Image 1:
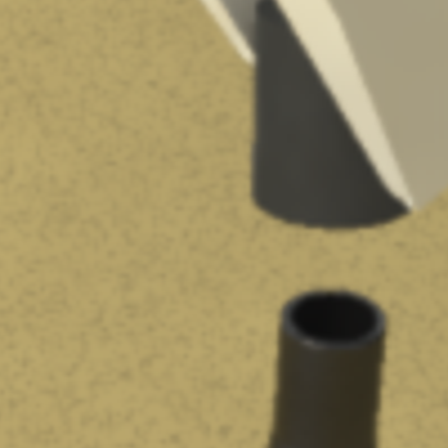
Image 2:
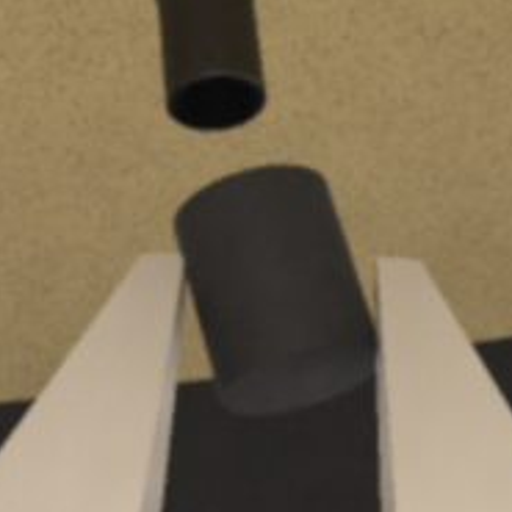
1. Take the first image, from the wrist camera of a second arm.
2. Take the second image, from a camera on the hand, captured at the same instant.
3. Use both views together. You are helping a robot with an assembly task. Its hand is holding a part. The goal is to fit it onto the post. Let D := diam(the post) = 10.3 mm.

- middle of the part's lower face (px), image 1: [334, 199]
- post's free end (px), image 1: [333, 317]
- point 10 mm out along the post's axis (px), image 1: [340, 228]
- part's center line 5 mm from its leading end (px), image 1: [336, 149]
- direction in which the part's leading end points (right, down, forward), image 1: [-0.04, 0.94, 0.34]
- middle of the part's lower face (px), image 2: [250, 204]
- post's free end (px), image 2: [216, 104]
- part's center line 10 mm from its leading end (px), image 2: [277, 296]
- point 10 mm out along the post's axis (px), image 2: [225, 187]
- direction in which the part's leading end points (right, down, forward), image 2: [-0.25, -0.81, 0.53]
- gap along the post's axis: 11.6 mm
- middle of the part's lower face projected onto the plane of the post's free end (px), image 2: [238, 107]
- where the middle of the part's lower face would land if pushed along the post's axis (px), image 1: [326, 302]

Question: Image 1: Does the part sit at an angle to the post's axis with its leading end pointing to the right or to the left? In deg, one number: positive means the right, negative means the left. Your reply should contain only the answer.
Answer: 2

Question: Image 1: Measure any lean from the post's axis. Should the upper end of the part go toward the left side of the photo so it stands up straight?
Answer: No

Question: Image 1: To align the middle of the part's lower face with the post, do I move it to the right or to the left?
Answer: right

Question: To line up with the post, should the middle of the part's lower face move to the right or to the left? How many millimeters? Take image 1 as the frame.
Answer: 0.8 mm right

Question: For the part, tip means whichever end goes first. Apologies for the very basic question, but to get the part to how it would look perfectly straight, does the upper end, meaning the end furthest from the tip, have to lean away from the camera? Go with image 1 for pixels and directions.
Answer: No

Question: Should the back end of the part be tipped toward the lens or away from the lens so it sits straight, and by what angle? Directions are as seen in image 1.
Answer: Toward the lens, 10°
